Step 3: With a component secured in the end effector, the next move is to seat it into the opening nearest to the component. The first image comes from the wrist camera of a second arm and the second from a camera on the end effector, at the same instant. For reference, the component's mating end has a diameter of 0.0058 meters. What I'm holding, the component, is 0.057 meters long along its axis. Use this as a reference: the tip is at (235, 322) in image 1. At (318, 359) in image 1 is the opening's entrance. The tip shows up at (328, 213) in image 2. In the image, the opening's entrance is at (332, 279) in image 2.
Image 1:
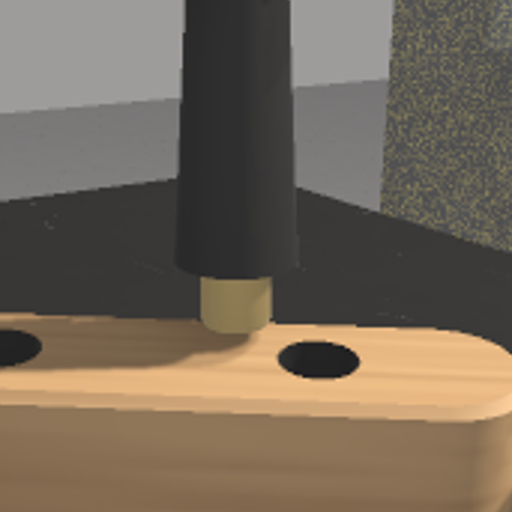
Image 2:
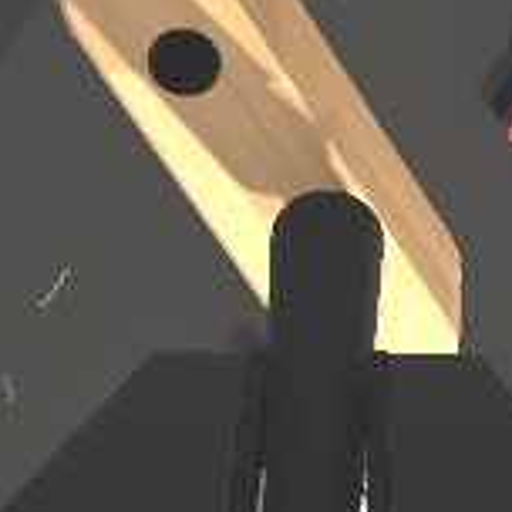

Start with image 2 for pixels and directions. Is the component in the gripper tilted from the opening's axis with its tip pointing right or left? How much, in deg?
3° left
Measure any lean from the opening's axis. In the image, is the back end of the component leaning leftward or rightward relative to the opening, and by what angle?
Rightward, 3°
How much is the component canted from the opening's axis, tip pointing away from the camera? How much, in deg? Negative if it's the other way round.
4
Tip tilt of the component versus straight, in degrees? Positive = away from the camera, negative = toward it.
+4°
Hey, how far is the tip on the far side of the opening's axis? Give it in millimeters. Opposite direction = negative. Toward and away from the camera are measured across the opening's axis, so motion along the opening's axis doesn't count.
-7.6
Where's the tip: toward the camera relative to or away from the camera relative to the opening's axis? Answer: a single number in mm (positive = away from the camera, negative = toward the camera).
-7.6
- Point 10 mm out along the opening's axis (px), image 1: (324, 244)
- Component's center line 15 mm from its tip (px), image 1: (236, 144)
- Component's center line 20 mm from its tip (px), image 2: (322, 327)
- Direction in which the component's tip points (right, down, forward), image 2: [0.00, -0.37, 0.93]
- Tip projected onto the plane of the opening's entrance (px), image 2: (330, 207)
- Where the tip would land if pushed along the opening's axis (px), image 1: (235, 334)
